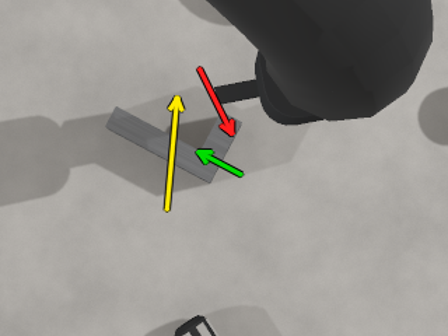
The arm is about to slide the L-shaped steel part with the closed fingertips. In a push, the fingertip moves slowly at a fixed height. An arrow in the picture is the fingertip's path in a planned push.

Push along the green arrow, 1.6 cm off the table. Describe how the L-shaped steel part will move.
It slides along with almost no turn.
